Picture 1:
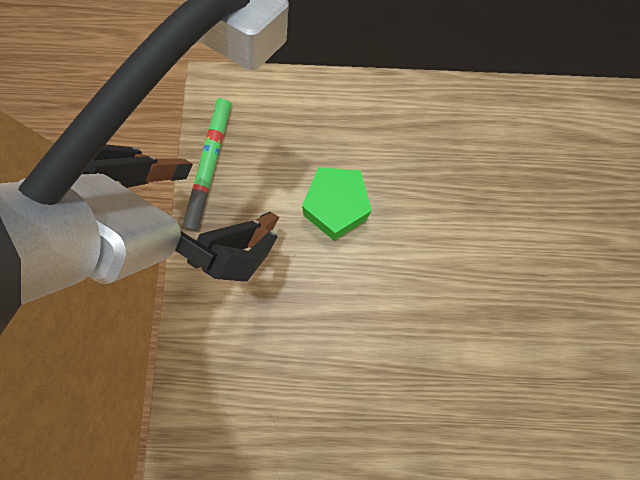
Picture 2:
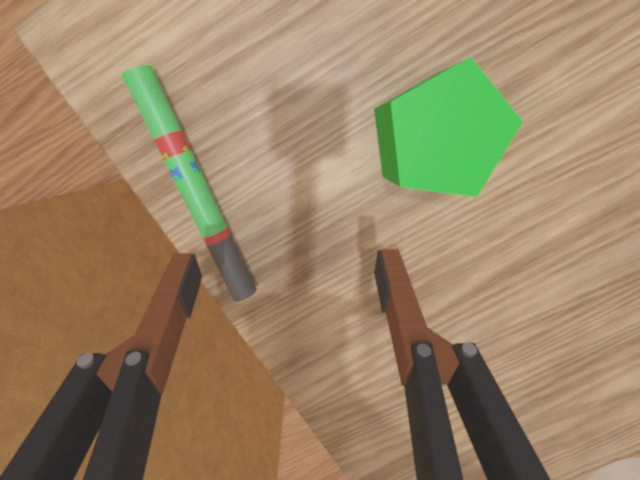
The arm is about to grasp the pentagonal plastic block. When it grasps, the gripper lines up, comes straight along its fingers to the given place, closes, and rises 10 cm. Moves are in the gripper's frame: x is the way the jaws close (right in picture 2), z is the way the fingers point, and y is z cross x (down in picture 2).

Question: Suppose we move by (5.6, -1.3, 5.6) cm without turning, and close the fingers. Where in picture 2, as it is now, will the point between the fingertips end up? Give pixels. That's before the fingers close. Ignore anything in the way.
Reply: (390, 172)

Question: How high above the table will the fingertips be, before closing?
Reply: 2.0 cm

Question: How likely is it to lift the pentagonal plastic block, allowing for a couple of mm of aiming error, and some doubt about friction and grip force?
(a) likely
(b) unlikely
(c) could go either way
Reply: b

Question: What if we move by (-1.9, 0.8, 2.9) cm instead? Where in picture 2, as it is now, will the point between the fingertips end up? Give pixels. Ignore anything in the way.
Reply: (255, 235)

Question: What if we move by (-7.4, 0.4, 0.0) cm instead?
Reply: (125, 273)

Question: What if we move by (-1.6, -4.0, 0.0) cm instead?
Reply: (238, 190)

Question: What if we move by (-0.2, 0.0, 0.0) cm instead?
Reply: (284, 263)
